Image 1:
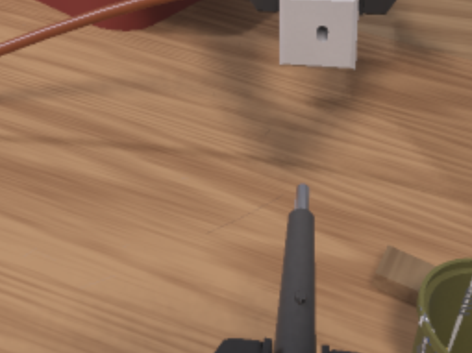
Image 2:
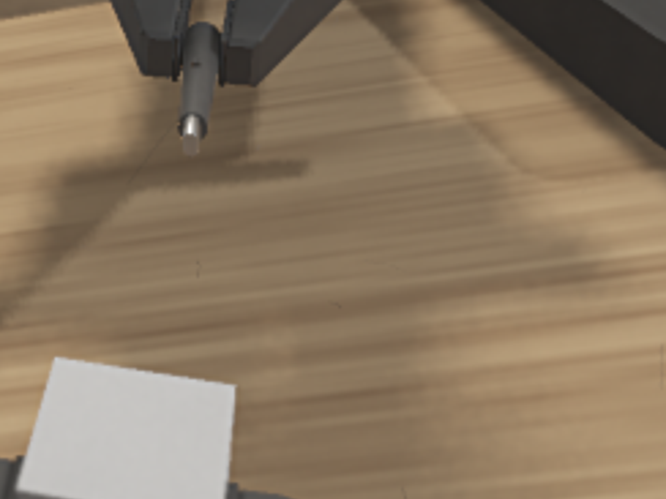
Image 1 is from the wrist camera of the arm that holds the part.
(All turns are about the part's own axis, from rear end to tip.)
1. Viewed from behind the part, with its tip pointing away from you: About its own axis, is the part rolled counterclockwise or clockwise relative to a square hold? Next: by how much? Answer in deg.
9.0 degrees clockwise
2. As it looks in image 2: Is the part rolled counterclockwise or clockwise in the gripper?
counterclockwise
